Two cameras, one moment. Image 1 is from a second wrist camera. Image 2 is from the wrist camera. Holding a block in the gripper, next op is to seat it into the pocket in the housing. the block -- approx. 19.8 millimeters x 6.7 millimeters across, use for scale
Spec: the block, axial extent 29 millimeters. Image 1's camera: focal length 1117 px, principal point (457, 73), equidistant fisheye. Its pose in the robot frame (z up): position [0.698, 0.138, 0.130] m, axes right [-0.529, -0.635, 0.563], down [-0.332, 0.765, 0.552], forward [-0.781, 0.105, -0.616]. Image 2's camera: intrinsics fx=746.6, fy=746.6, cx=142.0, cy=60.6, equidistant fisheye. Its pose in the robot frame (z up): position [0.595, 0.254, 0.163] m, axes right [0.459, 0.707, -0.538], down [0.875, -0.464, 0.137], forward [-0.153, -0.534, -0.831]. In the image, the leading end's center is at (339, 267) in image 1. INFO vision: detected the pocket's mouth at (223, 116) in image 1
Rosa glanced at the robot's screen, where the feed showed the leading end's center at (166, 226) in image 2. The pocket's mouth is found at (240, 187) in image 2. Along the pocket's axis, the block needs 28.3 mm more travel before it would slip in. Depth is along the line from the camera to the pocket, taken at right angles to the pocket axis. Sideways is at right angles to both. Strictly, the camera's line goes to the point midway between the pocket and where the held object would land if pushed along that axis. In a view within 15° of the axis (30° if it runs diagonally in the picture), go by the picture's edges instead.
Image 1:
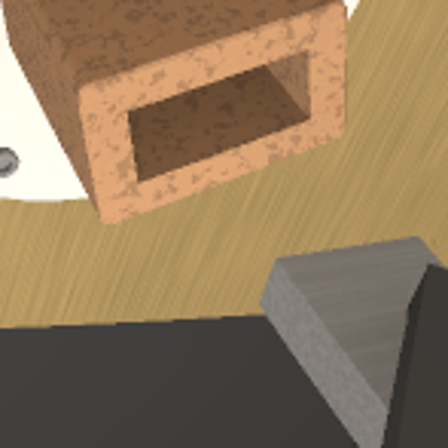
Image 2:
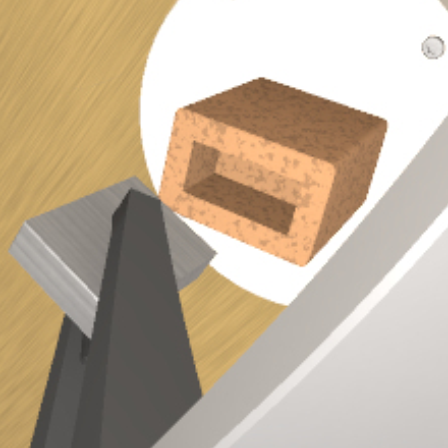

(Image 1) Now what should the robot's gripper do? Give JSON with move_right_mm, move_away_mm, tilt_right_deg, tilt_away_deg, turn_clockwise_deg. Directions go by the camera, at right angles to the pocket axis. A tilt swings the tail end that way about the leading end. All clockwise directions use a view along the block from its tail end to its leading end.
{"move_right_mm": -0.3, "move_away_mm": -1.2, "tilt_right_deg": 0, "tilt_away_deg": -2, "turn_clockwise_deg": -21}
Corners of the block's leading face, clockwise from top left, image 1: (274, 256), (417, 234), (397, 276), (257, 302)
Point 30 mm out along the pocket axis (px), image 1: (341, 274)
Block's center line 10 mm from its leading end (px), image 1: (388, 329)
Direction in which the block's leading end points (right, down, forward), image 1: [-0.57, -0.57, 0.59]
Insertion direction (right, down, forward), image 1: [-0.56, -0.55, 0.62]
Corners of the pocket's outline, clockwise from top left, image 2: (193, 140), (302, 182), (287, 235), (182, 191)
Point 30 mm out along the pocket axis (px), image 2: (164, 236)
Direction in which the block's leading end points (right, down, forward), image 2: [0.55, -0.11, 0.83]
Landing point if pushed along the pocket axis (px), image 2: (237, 182)
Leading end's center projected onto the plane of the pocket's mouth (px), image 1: (229, 119)
